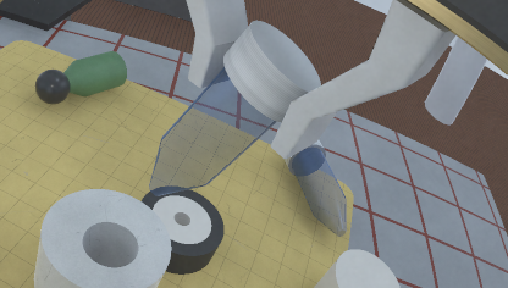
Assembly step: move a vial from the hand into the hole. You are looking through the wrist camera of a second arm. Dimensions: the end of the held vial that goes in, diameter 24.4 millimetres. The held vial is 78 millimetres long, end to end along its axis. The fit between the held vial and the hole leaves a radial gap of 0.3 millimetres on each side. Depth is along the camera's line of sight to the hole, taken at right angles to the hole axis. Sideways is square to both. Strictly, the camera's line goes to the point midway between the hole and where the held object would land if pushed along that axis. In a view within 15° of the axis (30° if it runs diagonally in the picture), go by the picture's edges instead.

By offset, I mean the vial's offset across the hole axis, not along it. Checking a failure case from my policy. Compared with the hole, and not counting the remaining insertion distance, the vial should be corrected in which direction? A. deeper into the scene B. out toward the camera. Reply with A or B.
B
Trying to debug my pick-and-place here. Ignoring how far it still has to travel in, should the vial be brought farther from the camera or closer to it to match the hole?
Closer
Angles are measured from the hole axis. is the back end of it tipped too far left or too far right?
right
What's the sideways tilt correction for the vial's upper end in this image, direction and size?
Left, 20°
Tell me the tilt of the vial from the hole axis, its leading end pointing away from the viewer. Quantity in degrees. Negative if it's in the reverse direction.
3
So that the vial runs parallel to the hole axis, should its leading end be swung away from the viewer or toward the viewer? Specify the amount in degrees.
3 degrees toward
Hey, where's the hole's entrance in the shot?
(110, 244)
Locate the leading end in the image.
(155, 189)
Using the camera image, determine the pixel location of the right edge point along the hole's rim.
(137, 253)
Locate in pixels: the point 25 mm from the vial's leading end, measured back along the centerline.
(192, 153)
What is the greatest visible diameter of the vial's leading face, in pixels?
15
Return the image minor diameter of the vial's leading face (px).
10
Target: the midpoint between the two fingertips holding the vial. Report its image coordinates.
(252, 108)
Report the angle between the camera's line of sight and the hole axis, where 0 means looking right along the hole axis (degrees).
40
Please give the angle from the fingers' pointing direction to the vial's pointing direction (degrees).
20
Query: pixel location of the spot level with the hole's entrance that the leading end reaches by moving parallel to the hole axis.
(137, 237)
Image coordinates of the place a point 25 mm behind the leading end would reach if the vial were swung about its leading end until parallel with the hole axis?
(171, 141)
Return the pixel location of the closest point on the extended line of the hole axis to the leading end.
(126, 195)
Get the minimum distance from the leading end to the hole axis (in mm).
13.3
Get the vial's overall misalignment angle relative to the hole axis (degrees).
20
